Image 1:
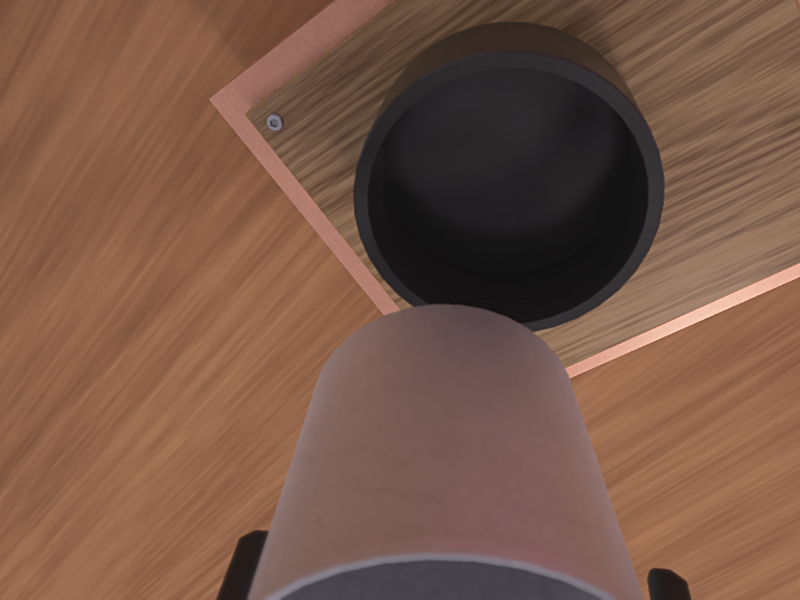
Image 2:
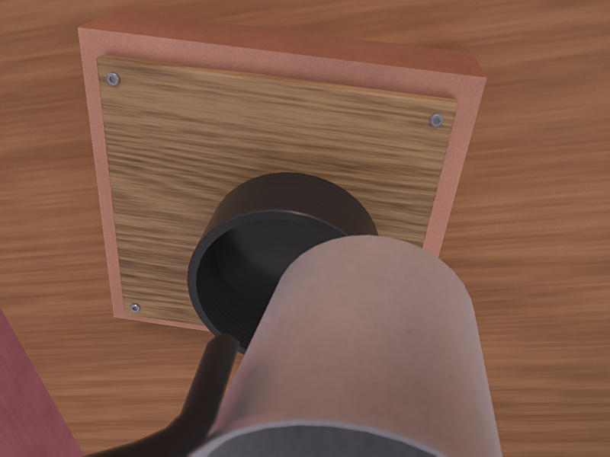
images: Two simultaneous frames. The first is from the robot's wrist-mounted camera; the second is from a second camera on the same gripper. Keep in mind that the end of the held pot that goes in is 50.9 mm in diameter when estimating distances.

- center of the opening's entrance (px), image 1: (504, 209)
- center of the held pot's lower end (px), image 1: (442, 416)
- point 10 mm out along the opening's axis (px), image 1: (504, 231)
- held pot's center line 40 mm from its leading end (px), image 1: (443, 590)
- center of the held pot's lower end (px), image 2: (370, 321)
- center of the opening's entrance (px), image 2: (282, 295)
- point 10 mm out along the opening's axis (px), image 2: (277, 315)
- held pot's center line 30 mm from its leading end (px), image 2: (358, 412)
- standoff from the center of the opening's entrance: 29.6 mm
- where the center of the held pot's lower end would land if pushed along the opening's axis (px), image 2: (371, 256)
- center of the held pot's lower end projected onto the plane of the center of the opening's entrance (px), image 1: (451, 331)

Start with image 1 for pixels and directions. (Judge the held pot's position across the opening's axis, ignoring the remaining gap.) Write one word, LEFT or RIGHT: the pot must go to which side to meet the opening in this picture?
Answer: RIGHT

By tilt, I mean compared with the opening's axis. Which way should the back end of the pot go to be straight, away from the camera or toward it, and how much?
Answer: Away from the camera, 2 degrees.

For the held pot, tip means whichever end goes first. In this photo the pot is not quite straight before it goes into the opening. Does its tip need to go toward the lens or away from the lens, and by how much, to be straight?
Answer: Toward the lens, 2°

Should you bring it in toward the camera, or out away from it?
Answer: In toward the camera

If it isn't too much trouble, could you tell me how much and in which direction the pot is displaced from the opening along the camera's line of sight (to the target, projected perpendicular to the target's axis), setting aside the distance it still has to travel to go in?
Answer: 30.9 mm away from the camera

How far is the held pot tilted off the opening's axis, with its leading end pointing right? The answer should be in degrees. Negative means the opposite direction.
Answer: -4

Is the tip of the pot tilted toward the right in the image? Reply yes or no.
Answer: no

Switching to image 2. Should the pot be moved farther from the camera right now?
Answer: Yes

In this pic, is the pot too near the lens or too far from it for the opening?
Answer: Too near
